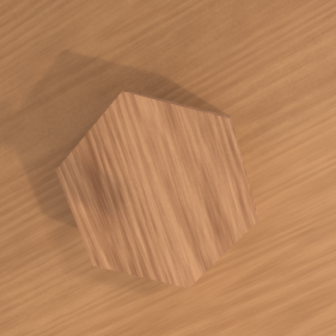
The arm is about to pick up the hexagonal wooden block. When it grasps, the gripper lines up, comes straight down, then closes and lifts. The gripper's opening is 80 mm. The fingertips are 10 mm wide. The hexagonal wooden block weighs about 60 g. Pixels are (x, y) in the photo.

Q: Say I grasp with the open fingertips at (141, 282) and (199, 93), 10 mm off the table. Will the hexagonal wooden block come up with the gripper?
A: Yes
